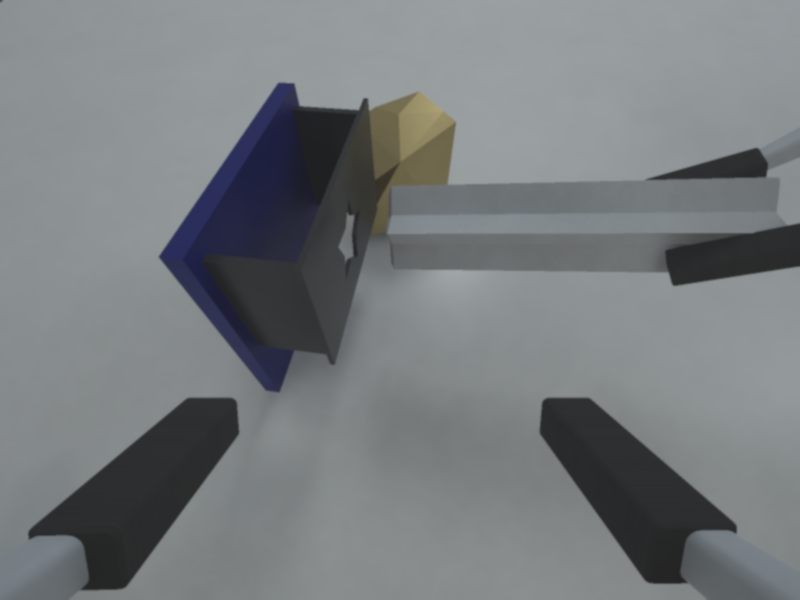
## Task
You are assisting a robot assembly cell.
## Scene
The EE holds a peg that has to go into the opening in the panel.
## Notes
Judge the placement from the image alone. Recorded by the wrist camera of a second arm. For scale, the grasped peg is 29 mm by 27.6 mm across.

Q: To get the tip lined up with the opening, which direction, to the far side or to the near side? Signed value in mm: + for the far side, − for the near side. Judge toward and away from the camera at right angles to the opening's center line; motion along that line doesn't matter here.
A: -2
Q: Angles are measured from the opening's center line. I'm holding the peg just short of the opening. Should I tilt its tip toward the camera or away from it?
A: Toward the camera.
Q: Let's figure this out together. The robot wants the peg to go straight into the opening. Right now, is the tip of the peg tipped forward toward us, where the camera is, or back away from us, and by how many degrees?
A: Back away from us, 2 degrees.
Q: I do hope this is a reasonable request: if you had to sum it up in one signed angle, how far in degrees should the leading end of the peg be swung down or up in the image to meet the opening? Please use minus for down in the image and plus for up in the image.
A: +6°
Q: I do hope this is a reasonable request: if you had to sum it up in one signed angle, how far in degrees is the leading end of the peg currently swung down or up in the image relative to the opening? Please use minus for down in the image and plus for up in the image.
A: -6°
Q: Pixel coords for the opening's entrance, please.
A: (350, 239)
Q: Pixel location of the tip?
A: (391, 227)
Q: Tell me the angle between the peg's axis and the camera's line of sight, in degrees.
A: 80
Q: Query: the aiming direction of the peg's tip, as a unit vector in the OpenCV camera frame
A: [-0.99, -0.02, 0.15]
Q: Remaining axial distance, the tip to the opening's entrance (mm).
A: 14 mm
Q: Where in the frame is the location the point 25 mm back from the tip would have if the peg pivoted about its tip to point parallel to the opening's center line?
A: (461, 233)
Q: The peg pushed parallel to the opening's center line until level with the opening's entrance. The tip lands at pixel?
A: (353, 223)
